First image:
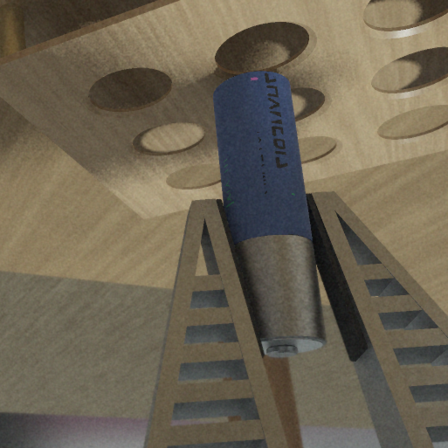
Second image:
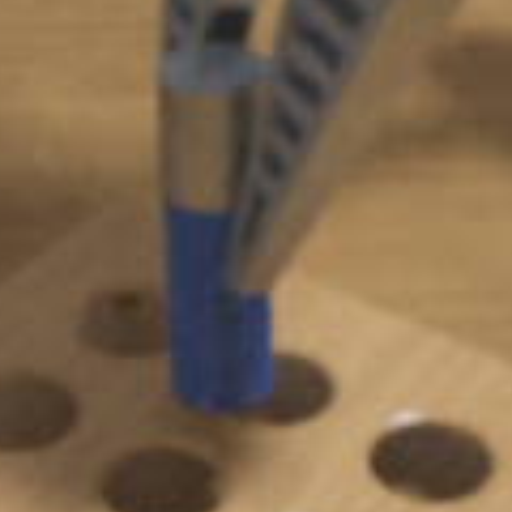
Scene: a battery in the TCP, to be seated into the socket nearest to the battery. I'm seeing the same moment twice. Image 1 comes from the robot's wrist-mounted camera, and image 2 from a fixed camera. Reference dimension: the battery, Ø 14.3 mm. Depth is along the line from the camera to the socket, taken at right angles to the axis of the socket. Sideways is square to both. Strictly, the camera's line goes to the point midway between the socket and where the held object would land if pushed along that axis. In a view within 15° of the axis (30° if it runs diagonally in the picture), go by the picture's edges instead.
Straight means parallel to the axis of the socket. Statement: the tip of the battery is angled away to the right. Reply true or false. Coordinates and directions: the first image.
true
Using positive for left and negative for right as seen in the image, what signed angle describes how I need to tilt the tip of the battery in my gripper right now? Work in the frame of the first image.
3°
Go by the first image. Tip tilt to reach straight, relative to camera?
3° toward the camera.
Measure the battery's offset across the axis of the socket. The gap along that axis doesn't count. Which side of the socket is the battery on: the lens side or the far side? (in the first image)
the far side
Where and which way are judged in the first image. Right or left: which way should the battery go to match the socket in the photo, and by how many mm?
Right, 3.2 mm
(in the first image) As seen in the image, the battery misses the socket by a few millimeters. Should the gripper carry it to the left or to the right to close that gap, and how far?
To the right, 3.2 mm
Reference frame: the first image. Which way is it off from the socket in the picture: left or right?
Left
